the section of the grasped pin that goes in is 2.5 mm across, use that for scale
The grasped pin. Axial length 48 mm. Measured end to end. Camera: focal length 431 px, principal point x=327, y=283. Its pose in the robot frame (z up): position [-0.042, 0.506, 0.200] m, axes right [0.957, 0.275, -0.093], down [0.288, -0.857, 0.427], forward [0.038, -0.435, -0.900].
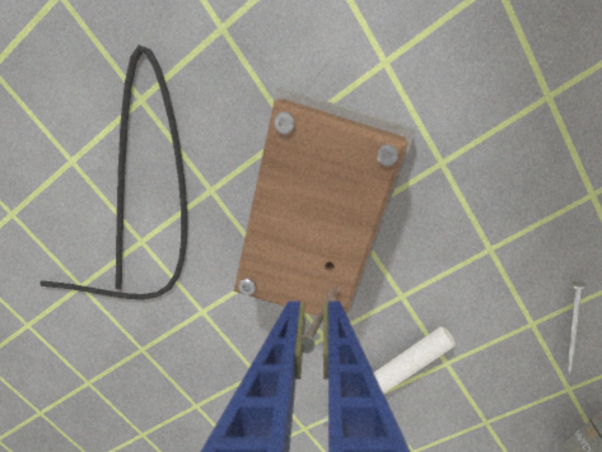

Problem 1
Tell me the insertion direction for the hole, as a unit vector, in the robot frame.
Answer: [0.00, 0.00, -1.00]

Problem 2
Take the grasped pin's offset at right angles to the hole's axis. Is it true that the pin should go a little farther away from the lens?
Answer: No

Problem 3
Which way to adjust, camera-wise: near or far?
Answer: Near.

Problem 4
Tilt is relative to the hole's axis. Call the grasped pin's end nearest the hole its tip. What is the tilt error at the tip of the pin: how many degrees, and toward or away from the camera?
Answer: 3° away from the camera

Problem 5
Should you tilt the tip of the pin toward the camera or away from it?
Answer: toward

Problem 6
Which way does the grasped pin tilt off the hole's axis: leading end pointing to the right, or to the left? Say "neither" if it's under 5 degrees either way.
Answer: right

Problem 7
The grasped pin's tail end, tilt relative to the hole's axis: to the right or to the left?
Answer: left

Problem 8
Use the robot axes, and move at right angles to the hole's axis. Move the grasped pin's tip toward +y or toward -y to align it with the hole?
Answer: +y

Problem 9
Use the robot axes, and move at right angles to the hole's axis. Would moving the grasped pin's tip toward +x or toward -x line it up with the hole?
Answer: -x
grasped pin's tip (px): x=337, y=285
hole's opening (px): x=329, y=266
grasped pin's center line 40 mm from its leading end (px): x=311, y=332
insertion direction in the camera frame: [0.09, -0.43, 0.90]
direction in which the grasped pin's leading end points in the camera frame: [0.21, -0.35, 0.91]
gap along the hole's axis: 0.9 mm
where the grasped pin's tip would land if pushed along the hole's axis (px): x=337, y=284
